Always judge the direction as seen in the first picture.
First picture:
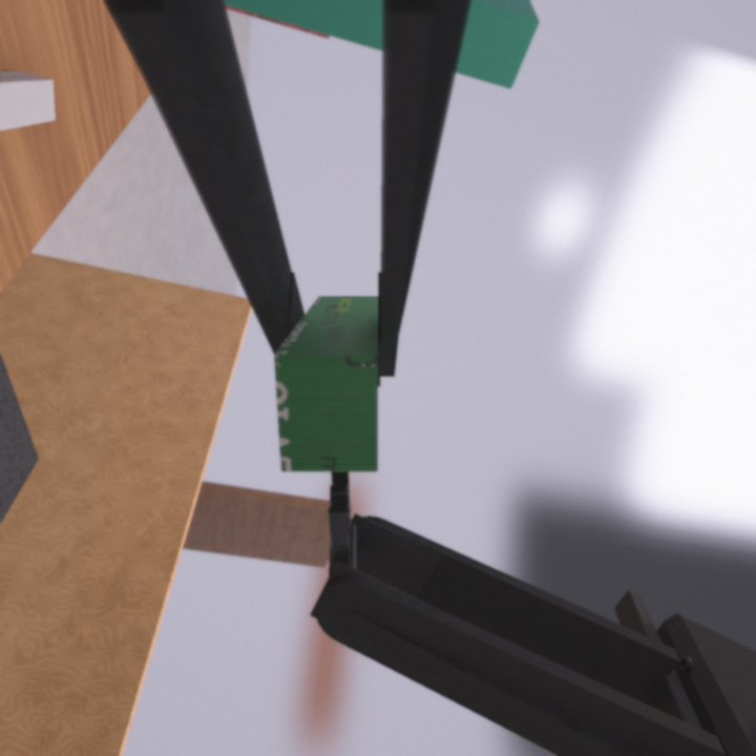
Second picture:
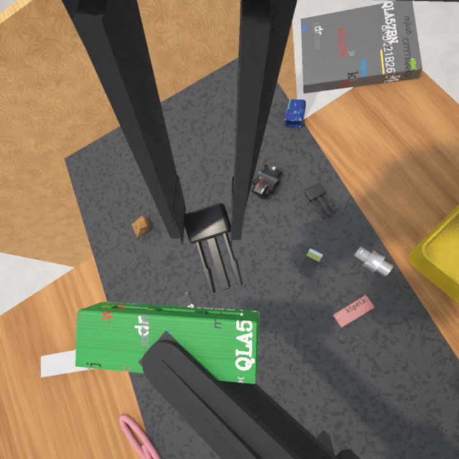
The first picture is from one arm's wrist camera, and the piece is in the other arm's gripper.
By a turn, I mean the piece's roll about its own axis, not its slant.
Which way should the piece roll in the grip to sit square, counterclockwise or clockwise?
Clockwise
